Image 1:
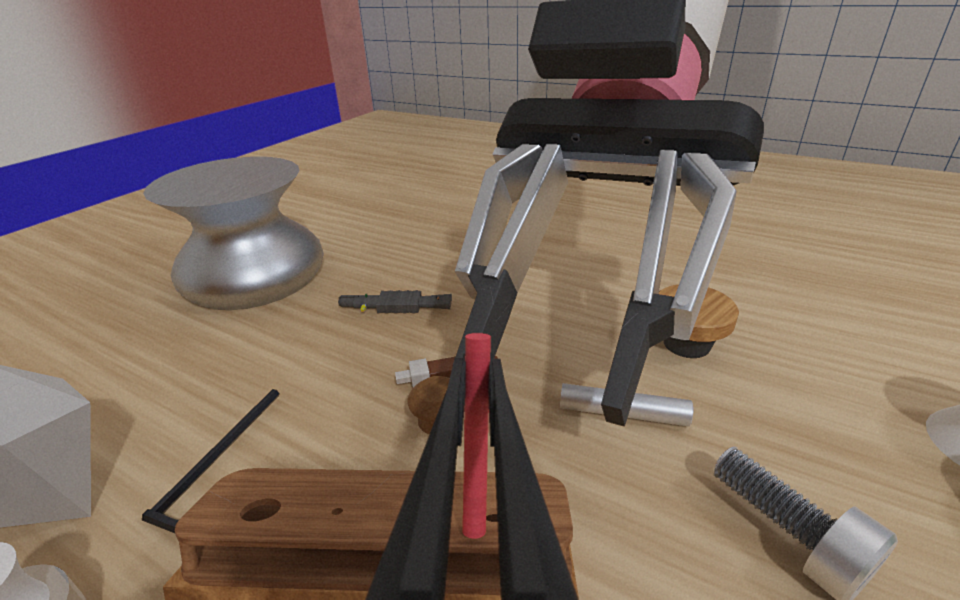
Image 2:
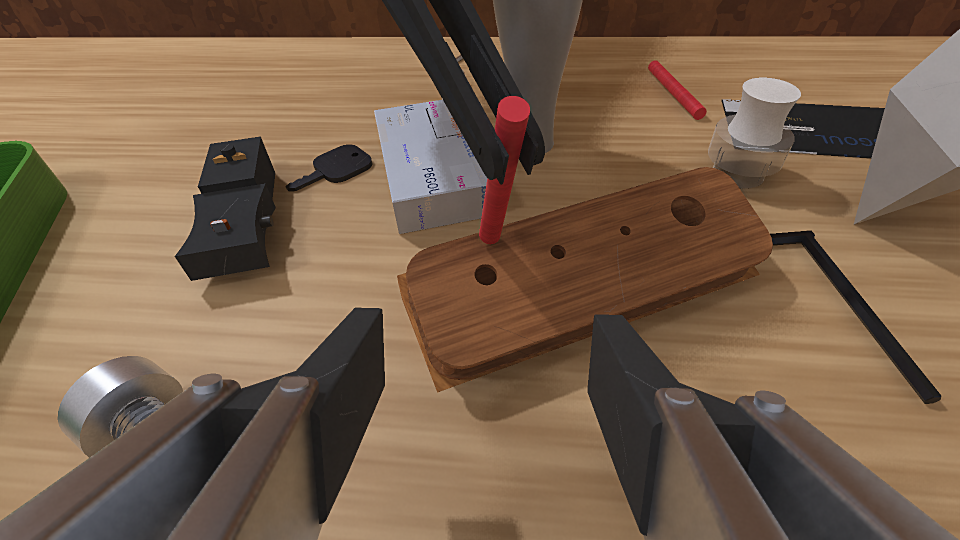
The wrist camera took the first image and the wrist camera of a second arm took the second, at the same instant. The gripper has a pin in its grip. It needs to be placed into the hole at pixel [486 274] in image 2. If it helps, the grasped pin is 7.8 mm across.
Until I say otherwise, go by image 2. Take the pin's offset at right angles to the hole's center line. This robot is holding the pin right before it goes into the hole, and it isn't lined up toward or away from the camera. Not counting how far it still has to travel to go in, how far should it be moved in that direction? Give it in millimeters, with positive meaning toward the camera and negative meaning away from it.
+14.6 mm
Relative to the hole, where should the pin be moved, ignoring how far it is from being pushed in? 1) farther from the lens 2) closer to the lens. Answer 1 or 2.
2
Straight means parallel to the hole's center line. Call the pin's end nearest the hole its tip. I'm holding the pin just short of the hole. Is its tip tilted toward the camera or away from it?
Away from the camera.
